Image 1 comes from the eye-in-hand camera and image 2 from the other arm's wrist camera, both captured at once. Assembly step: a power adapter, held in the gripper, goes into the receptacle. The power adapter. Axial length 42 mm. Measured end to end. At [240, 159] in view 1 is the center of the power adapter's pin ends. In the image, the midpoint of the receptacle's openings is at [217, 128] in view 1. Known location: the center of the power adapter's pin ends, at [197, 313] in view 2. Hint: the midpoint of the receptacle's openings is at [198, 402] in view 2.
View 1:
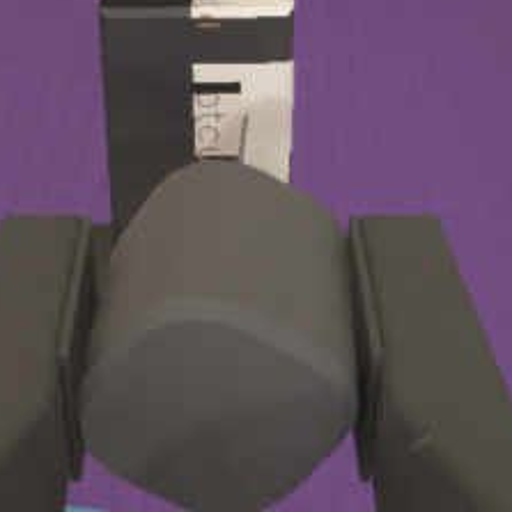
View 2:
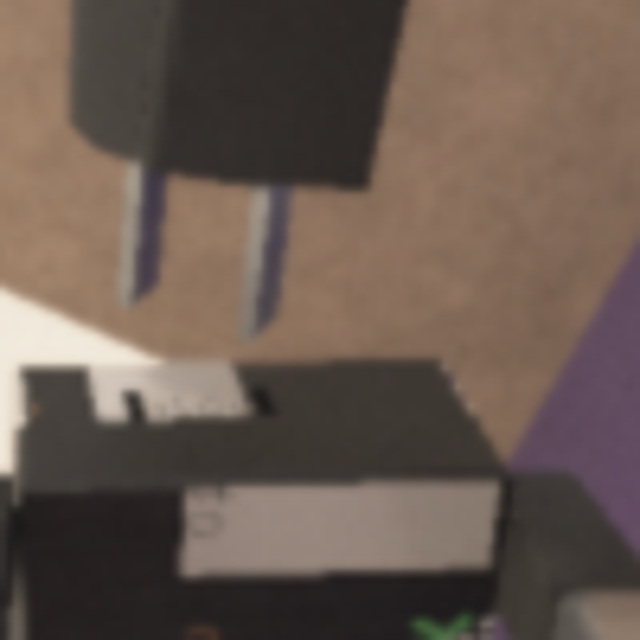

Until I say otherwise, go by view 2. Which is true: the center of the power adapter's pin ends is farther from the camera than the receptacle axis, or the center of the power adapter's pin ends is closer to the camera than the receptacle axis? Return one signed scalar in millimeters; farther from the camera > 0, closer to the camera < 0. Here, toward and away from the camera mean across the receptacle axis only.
3

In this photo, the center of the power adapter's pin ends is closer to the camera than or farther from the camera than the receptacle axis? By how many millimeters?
farther, 3 mm

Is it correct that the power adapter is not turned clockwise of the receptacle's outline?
No

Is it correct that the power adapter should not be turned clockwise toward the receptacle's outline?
Yes

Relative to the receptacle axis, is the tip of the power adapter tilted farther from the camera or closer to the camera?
farther

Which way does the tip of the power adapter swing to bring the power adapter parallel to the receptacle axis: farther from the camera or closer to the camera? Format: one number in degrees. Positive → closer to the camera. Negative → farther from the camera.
5

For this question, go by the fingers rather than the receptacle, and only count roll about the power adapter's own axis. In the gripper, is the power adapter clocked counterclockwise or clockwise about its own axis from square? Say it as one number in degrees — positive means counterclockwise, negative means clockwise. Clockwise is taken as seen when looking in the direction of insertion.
-31
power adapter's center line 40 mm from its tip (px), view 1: [212, 404]
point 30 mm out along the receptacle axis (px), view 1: [216, 270]
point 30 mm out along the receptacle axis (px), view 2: [214, 101]
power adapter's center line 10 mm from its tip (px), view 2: [206, 219]
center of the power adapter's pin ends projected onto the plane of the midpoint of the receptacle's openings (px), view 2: [193, 389]
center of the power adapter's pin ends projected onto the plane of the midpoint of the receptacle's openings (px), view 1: [239, 127]
